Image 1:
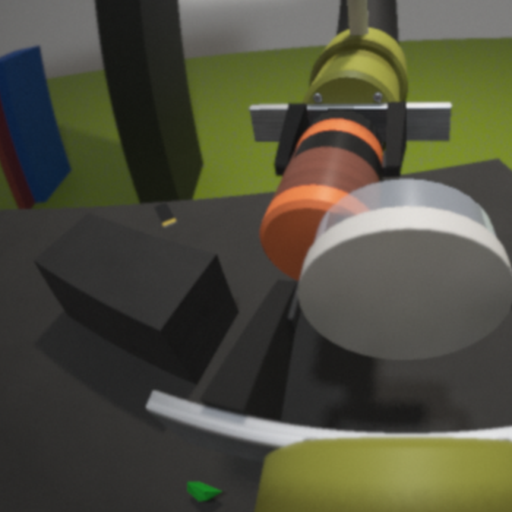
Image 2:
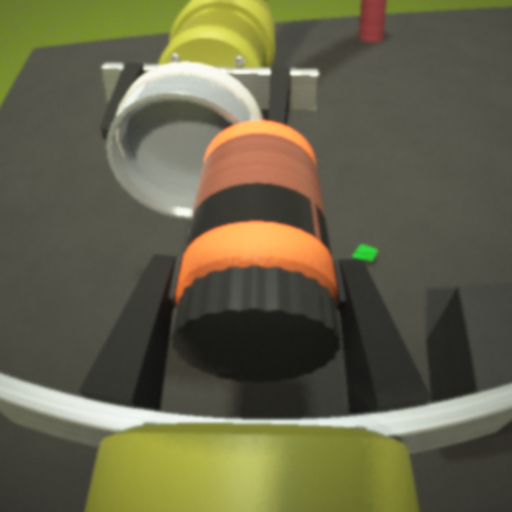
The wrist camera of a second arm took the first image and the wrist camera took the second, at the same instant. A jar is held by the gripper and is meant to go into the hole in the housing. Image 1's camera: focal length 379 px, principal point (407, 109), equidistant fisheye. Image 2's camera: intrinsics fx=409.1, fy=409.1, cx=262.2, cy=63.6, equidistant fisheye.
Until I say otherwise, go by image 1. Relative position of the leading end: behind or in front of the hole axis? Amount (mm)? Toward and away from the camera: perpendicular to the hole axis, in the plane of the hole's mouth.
Behind, 4.4 mm
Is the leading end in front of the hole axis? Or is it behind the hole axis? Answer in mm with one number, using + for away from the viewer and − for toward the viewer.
4.4
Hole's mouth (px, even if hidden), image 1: (405, 252)
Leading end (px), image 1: (316, 251)
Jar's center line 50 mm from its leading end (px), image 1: (335, 173)
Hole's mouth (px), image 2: (180, 162)
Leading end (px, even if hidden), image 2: (259, 165)
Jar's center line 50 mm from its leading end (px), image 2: (257, 268)
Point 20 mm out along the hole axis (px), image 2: (170, 196)
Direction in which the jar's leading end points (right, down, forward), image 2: [0.01, -0.38, 0.93]
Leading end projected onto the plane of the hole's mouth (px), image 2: (259, 165)
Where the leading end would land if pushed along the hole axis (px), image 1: (316, 251)
